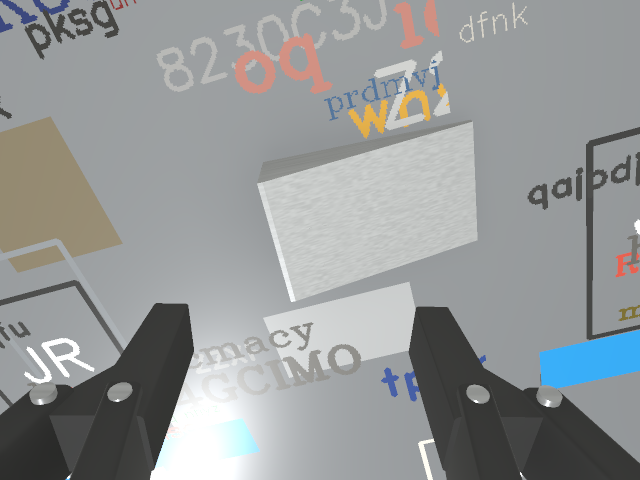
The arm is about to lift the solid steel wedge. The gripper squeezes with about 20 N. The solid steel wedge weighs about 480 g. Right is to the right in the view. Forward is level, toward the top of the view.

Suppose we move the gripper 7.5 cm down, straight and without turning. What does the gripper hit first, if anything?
The solid steel wedge

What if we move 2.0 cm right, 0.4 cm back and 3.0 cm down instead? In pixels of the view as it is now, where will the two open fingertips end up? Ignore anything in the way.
(271, 279) and (450, 282)

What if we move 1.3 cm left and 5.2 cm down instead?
(190, 240) and (351, 243)
